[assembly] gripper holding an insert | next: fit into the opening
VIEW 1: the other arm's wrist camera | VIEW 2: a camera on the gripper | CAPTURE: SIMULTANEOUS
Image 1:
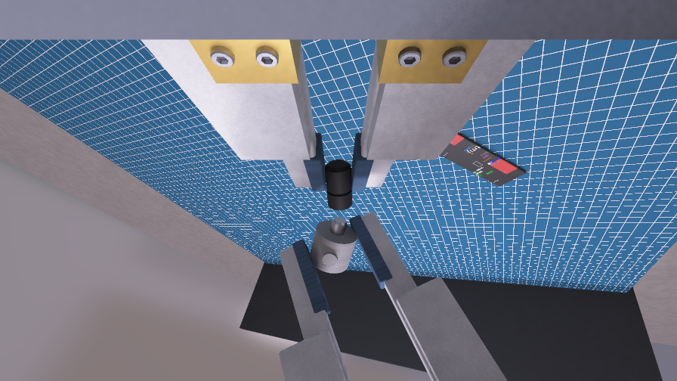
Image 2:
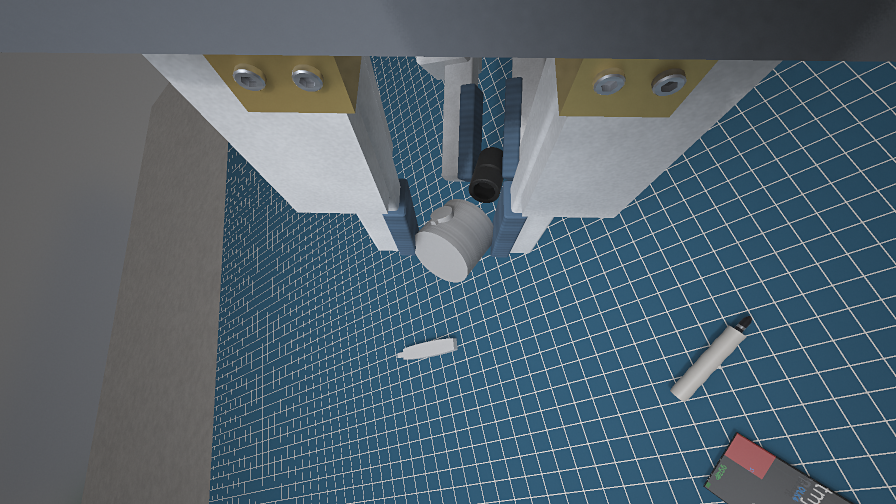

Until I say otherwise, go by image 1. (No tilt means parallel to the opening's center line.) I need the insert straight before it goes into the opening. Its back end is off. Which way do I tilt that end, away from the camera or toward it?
Away from the camera.

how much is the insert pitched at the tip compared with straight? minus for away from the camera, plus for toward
-7°

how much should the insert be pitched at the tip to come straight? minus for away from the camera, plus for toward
+7°

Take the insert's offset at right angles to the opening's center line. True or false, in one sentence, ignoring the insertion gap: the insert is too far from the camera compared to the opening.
True, it is too far from the camera.

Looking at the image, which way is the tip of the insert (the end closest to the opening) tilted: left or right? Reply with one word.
right

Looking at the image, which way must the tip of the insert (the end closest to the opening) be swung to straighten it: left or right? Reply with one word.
left

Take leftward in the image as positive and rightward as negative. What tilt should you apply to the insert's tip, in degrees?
18°
